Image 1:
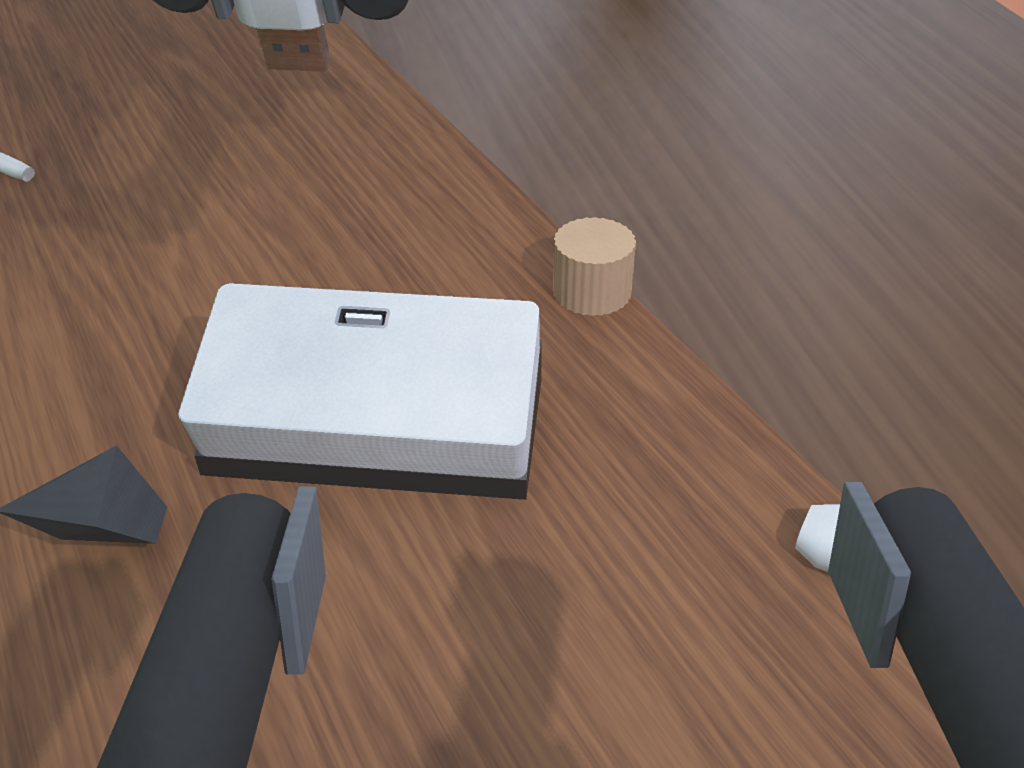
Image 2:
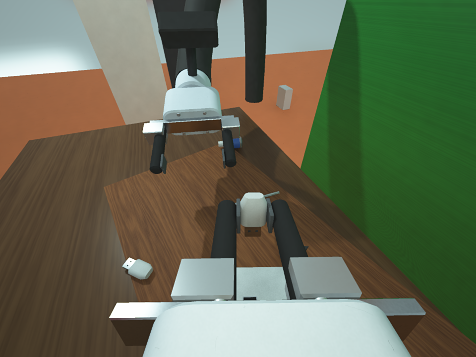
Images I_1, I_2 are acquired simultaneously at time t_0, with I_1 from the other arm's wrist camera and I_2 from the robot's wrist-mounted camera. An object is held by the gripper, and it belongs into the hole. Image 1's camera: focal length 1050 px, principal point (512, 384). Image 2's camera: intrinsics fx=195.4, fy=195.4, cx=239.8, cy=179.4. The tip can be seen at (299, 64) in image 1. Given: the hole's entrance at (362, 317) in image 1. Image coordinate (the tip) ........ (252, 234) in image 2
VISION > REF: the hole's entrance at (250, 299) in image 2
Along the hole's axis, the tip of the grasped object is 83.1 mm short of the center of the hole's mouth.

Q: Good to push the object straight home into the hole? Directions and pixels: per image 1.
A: Yes. It's lined up and straight, so push it straight in.

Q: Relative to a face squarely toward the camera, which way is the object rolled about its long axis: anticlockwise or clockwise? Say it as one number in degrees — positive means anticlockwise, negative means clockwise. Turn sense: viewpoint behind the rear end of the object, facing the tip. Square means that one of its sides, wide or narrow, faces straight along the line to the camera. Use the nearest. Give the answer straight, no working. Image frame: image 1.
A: -21
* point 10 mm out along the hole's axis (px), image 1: (356, 293)
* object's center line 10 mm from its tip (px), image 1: (288, 21)
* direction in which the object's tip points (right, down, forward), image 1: [0.03, 0.55, 0.83]
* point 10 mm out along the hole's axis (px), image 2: (250, 293)
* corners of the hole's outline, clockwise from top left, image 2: (243, 297), (256, 297), (256, 302), (243, 302)
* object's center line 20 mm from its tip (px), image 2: (253, 213)
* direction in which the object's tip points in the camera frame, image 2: [0.00, 0.88, 0.48]
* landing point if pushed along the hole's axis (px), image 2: (249, 299)
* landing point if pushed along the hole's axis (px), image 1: (362, 317)
